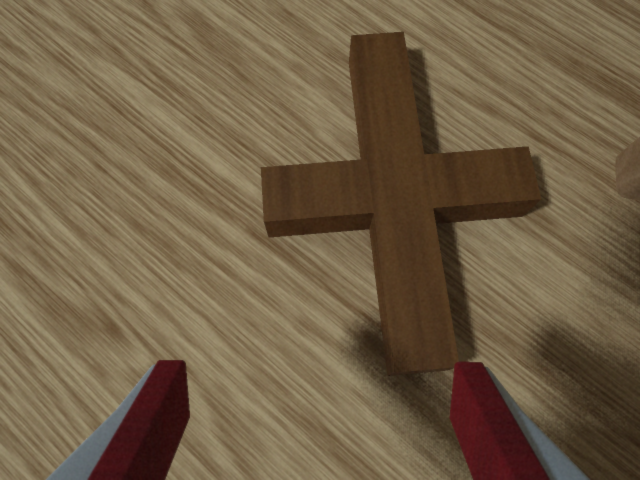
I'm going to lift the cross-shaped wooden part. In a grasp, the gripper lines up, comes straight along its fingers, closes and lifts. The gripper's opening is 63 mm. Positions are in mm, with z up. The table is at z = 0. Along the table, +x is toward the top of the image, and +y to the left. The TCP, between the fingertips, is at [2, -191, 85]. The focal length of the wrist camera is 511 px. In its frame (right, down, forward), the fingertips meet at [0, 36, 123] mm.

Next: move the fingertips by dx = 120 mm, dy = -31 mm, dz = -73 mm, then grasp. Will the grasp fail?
No.
